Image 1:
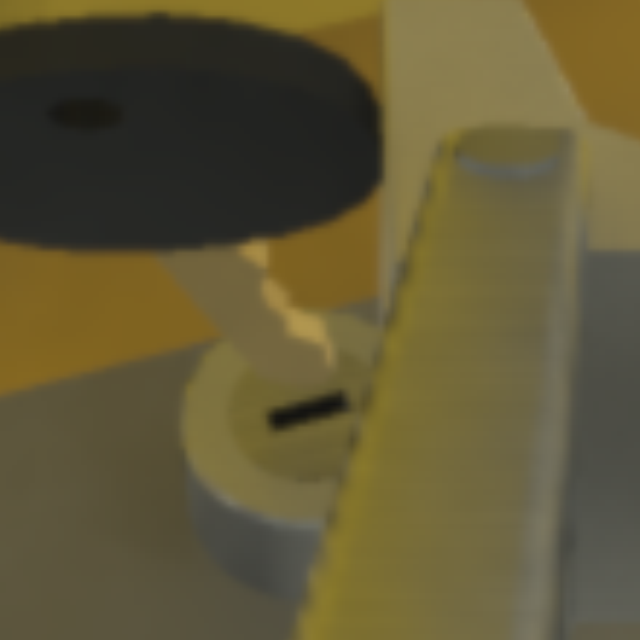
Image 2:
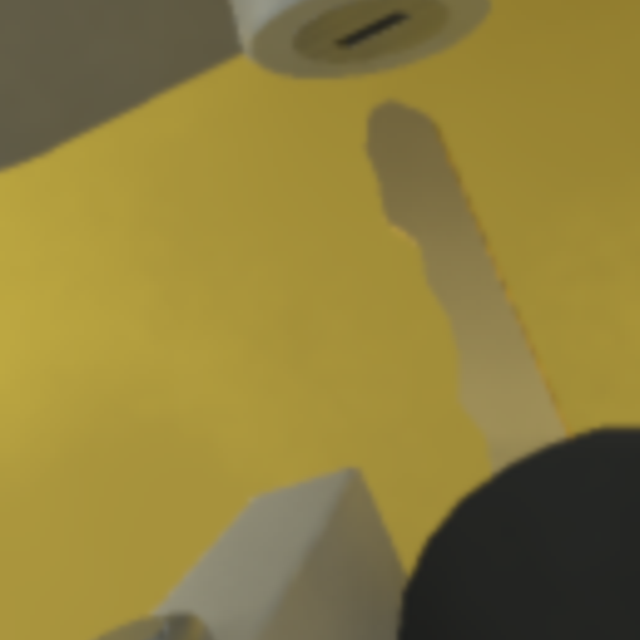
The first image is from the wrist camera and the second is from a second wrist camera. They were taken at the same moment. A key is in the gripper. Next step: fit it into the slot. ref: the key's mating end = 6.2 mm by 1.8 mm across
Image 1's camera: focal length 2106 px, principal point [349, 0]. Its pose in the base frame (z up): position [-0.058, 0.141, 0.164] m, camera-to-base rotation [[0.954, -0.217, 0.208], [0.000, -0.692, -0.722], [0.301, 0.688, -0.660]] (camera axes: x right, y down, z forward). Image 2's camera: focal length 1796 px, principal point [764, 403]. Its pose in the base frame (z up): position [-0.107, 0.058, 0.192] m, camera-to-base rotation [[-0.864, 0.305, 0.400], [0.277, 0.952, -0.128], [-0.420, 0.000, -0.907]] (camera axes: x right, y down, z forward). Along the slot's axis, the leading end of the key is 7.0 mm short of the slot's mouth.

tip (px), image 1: [311, 373]
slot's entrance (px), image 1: [308, 411]
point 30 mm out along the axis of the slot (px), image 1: [302, 158]
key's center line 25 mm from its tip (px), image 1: [227, 267]
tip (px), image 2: [385, 111]
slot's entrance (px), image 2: [372, 29]
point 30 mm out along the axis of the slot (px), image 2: [472, 399]
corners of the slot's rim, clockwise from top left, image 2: [331, 43], [396, 10], [412, 15], [348, 47]
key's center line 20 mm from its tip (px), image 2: [471, 316]
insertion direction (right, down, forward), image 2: [-0.28, -0.95, 0.13]
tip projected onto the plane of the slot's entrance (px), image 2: [362, 25]
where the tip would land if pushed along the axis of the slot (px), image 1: [312, 425]

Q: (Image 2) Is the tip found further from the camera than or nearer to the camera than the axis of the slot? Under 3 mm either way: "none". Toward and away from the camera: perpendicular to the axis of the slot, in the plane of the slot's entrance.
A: none

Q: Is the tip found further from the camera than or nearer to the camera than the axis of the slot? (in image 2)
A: nearer

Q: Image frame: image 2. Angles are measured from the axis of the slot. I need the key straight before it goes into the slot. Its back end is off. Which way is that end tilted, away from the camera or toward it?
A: Toward the camera.

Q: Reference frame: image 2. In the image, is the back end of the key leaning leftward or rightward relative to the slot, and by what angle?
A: Rightward, 6°

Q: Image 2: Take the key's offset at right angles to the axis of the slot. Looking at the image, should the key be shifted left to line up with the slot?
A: No

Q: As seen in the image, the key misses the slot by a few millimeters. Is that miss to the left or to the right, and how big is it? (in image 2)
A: To the left, 0.6 mm

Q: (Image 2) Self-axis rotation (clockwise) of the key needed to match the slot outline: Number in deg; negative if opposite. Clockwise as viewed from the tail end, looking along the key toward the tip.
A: -18

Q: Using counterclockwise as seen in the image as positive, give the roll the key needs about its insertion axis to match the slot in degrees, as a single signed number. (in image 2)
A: 18
